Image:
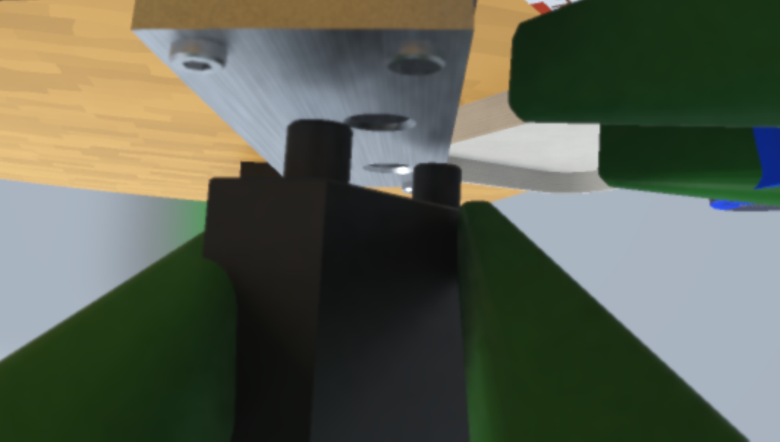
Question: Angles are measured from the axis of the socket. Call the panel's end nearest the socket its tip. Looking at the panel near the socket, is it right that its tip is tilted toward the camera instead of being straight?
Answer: Yes
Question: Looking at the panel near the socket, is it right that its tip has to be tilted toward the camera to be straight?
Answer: No
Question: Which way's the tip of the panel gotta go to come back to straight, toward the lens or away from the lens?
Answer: Away
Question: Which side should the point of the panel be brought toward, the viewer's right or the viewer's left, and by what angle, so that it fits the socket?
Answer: The viewer's left, 2°
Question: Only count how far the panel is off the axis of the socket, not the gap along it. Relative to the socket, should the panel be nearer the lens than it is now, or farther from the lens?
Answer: Farther
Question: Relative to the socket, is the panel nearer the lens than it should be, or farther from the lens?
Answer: Nearer
